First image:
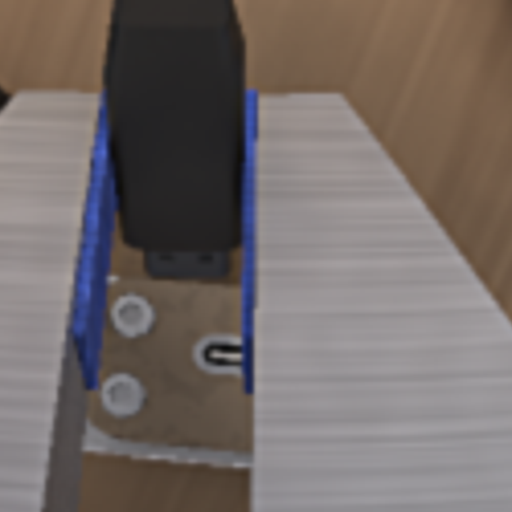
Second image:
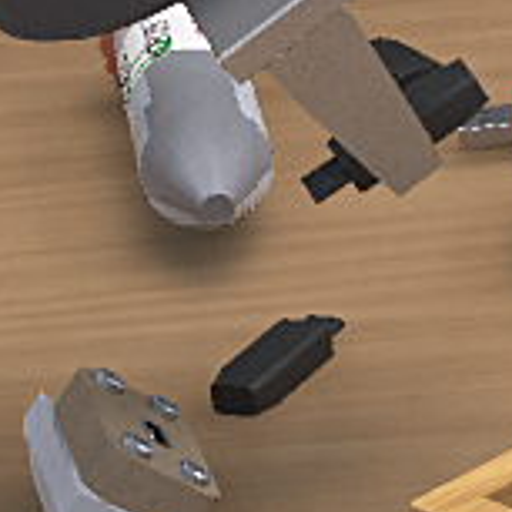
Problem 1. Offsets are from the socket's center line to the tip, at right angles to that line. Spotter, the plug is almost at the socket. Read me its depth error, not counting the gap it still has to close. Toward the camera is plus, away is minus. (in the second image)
-1.3 mm
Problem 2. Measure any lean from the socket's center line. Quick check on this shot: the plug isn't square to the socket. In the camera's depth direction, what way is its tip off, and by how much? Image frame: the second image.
Toward the camera, 9°
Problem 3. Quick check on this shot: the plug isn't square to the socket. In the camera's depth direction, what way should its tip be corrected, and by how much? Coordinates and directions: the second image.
Away from the camera, 9°
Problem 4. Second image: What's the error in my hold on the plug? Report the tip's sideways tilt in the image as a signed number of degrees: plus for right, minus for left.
-24°
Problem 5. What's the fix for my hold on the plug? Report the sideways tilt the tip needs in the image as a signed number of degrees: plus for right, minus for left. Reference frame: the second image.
24°
